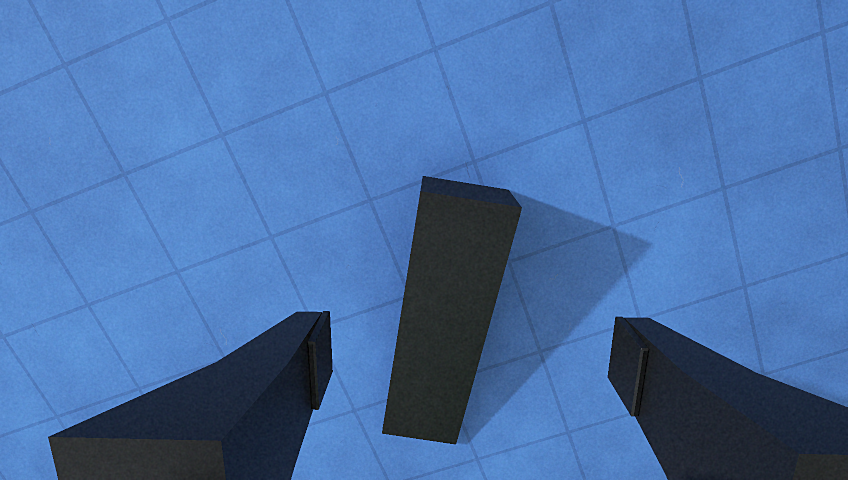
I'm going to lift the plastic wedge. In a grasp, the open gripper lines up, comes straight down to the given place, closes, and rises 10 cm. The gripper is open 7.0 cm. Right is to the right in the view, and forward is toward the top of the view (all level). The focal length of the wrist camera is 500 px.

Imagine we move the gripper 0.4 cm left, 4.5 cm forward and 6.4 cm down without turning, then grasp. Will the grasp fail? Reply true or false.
true
